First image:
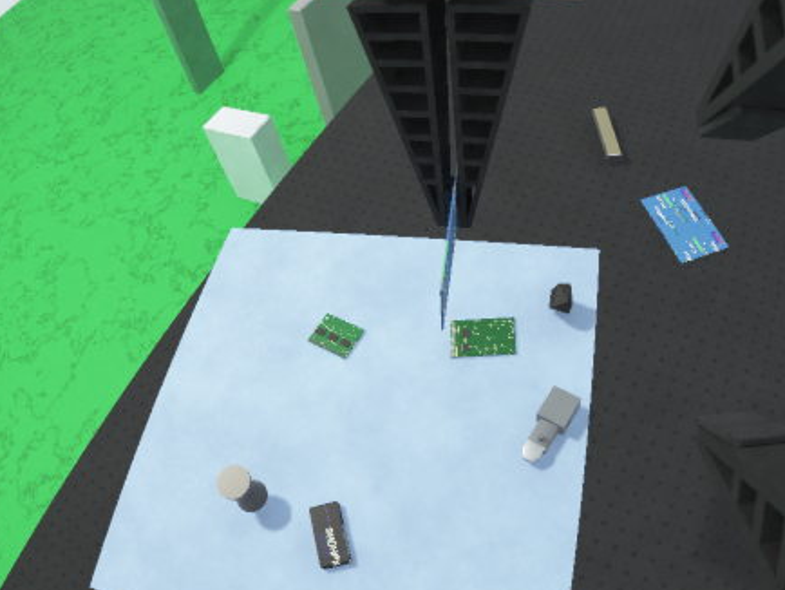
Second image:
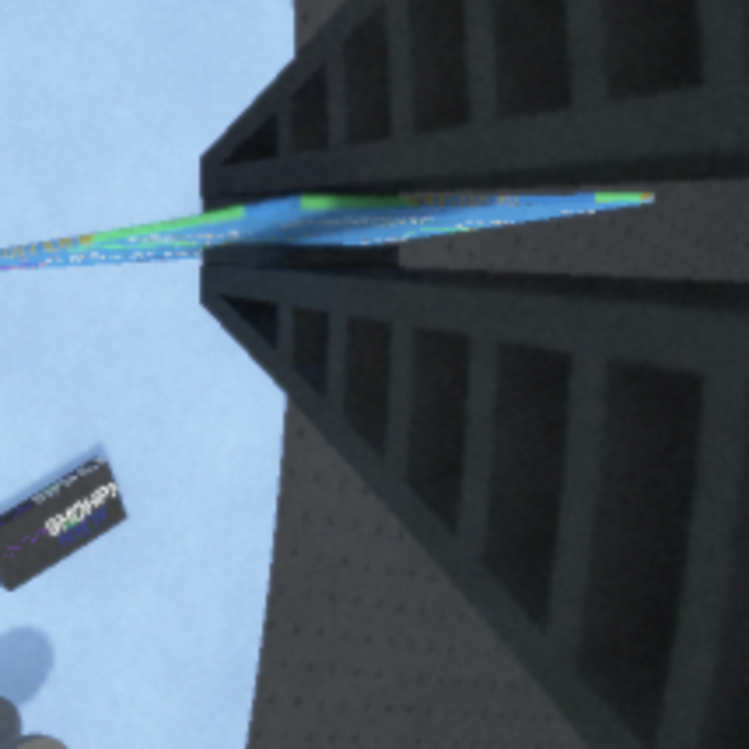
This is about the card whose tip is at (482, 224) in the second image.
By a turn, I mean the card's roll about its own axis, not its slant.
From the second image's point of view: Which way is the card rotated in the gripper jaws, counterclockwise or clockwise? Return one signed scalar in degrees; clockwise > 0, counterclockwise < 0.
-7

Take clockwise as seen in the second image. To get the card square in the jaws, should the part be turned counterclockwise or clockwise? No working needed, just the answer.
clockwise

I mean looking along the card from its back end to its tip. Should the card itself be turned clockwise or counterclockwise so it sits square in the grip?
clockwise
